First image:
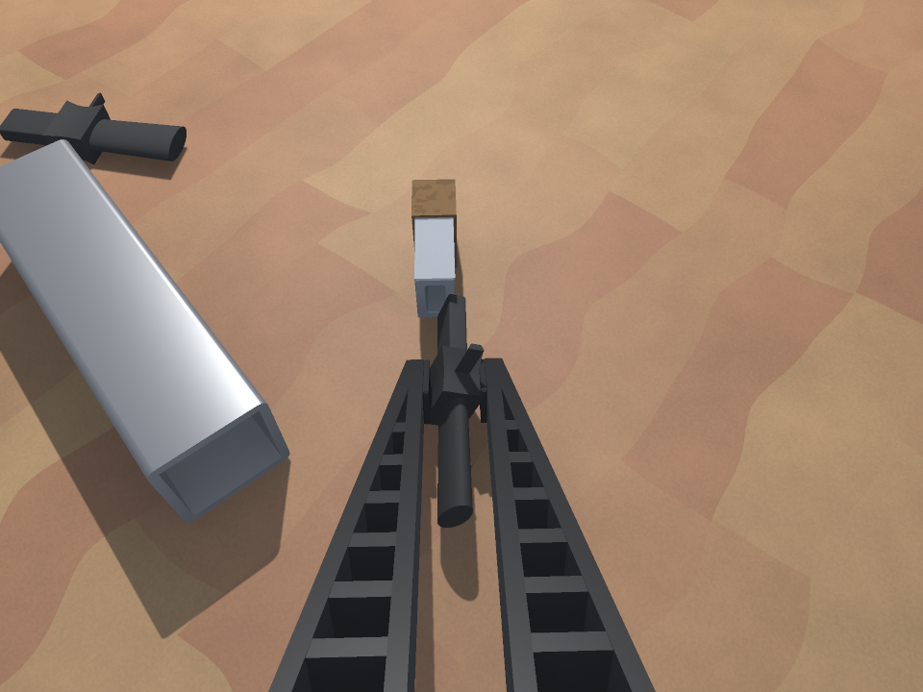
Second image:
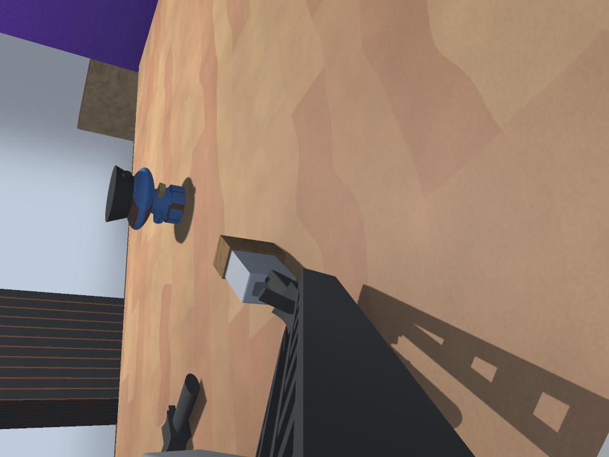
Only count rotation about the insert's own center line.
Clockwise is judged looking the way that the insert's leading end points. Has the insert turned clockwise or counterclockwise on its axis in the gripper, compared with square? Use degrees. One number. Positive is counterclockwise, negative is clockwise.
-18

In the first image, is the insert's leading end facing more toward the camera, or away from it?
away

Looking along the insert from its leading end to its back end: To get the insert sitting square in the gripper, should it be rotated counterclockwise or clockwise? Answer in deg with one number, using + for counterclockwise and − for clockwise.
-18

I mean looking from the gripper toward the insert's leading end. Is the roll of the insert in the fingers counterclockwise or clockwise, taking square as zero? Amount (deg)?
18 degrees clockwise
